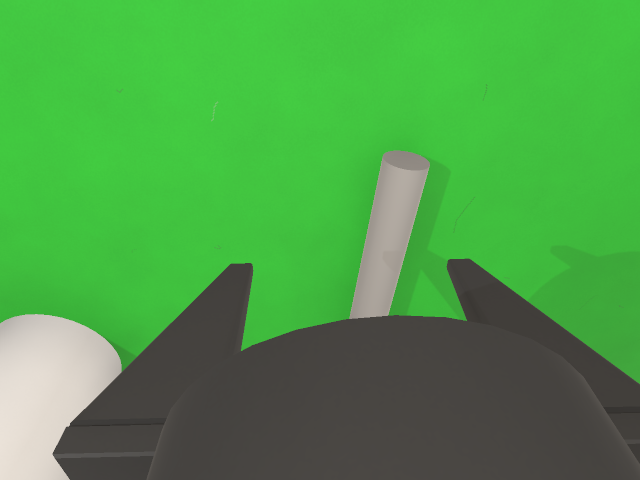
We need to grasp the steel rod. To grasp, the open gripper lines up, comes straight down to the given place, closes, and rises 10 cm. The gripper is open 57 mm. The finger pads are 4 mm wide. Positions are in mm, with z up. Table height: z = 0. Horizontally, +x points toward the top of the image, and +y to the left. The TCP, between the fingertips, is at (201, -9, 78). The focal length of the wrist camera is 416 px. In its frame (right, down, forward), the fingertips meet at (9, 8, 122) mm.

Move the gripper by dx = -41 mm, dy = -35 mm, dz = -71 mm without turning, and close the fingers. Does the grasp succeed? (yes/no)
yes

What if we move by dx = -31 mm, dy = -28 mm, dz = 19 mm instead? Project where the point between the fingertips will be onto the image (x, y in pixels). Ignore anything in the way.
(443, 386)

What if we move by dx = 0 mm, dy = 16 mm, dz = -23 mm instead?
(297, 224)

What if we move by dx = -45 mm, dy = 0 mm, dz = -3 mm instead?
(344, 357)
